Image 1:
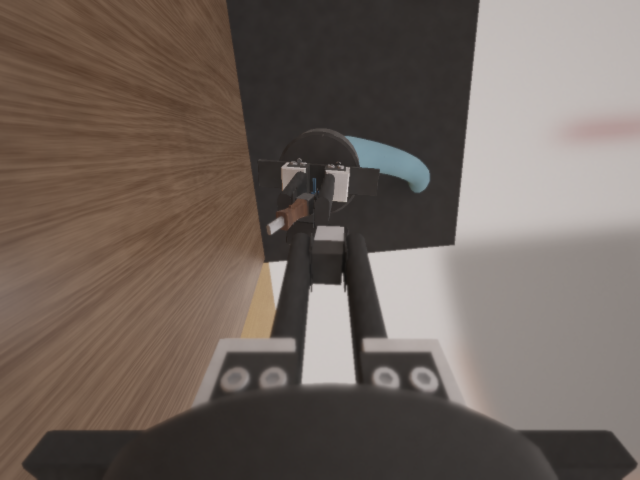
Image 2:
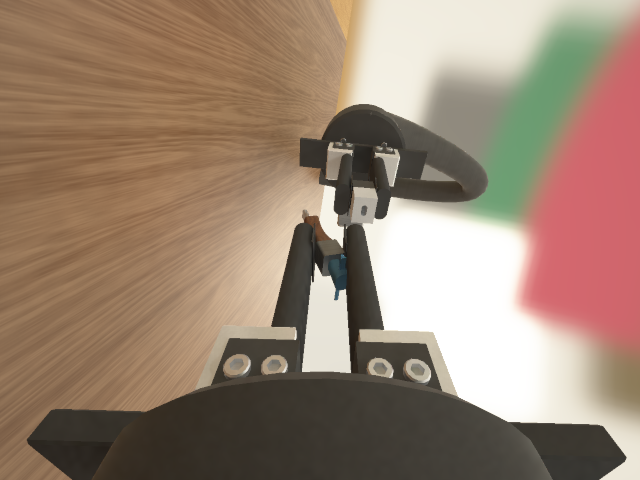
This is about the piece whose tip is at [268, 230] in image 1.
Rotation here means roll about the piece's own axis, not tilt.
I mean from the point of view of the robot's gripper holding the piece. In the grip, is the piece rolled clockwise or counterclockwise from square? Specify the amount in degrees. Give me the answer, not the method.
Clockwise, 4 degrees
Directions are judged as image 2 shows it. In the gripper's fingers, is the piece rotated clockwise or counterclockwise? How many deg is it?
Clockwise, 4 degrees
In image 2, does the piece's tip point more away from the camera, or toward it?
Away
